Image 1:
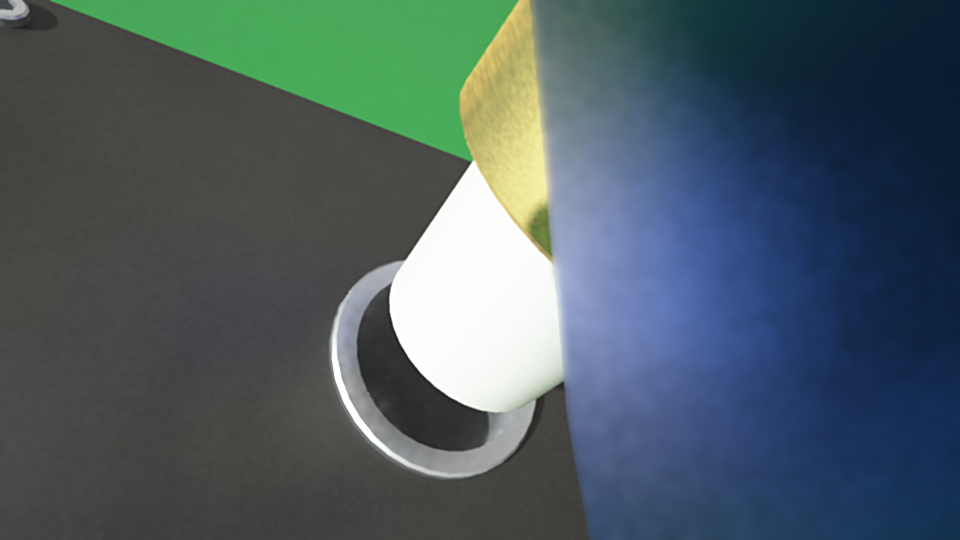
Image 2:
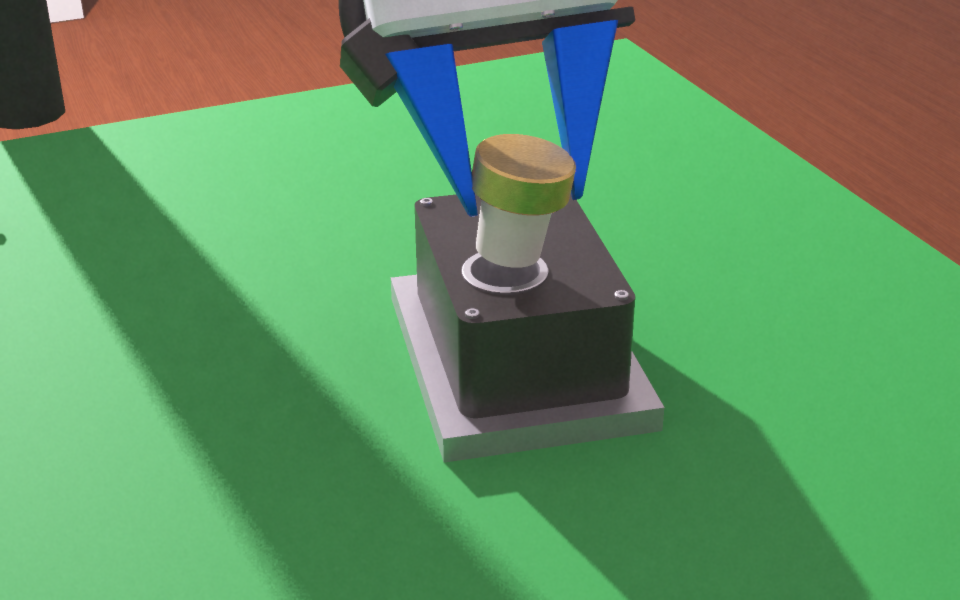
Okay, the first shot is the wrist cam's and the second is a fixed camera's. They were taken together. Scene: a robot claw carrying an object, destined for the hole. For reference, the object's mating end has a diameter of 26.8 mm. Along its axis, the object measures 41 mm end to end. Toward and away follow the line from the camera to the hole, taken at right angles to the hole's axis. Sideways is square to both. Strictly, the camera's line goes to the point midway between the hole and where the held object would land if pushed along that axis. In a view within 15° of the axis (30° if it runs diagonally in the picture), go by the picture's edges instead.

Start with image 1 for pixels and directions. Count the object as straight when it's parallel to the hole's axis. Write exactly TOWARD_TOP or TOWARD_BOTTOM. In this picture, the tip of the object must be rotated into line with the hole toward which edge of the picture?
TOWARD_TOP

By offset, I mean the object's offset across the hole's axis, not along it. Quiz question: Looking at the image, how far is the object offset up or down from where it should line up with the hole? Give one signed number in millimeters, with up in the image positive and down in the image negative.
+1 mm

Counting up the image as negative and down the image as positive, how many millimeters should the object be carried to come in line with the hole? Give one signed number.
+1 mm

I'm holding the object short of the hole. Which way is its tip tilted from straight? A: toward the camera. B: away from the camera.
A

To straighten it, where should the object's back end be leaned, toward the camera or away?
It should be leaned toward the camera.

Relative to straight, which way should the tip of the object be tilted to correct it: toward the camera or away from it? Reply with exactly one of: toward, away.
away

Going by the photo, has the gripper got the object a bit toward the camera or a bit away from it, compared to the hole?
A bit away from the camera, 1 mm.

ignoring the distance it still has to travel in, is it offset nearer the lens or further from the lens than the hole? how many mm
further from the lens, 1 mm

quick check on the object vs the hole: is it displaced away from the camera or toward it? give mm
away from the camera, 1 mm
